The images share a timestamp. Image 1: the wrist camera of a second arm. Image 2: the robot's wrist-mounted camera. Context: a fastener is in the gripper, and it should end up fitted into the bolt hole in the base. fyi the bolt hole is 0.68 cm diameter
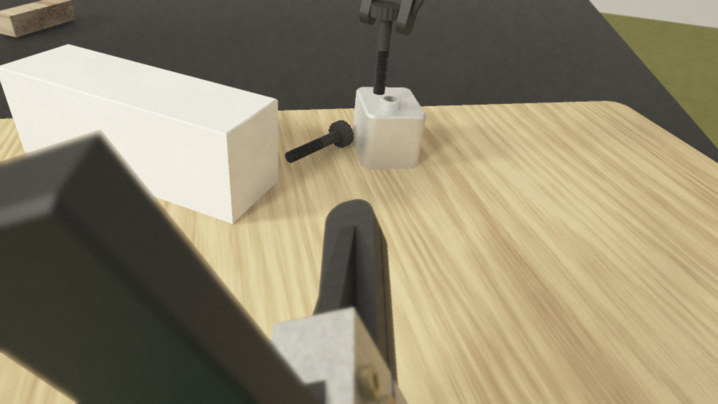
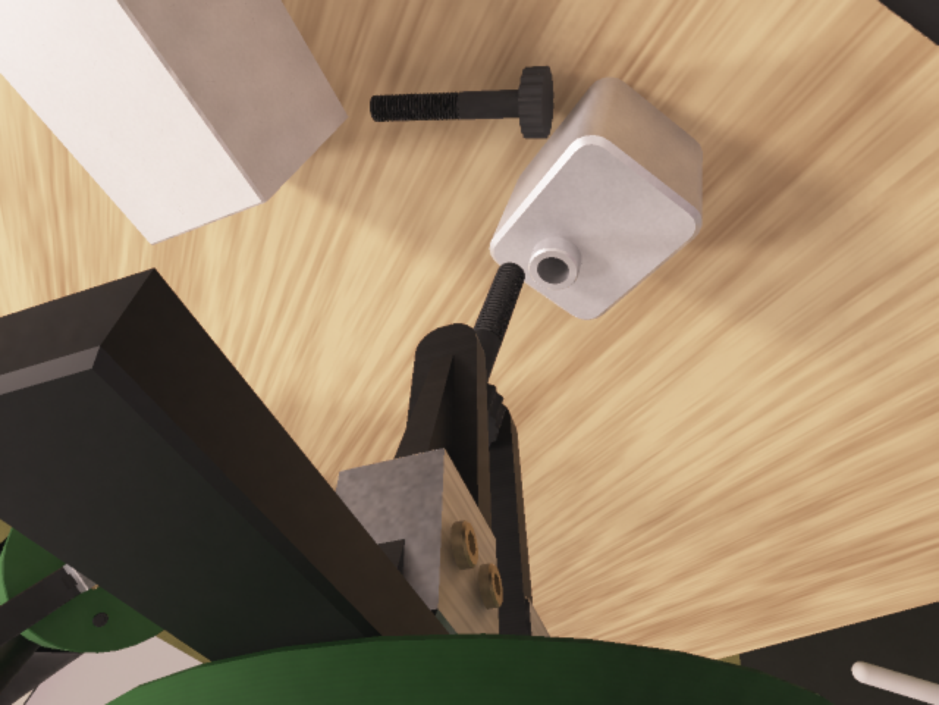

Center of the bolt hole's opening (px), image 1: [390, 98]

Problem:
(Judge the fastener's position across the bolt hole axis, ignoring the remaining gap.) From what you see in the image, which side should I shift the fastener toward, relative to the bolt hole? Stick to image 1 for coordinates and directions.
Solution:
The right
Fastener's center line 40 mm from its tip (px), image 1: [387, 6]
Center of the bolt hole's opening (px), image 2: [553, 270]
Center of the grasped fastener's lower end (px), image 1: [378, 92]
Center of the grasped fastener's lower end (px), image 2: [511, 273]
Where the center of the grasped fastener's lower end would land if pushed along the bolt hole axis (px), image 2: [516, 261]

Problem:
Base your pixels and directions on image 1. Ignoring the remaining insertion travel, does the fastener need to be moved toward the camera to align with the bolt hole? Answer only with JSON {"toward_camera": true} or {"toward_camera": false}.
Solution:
{"toward_camera": false}

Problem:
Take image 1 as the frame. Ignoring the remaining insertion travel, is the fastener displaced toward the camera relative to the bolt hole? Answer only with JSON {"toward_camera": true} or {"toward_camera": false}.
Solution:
{"toward_camera": true}
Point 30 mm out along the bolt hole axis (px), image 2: [523, 372]
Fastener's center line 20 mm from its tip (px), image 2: [487, 337]
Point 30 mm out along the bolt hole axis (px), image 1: [398, 38]
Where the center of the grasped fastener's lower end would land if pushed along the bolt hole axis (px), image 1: [377, 101]

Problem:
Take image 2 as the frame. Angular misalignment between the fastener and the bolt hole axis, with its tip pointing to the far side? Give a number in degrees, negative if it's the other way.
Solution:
1
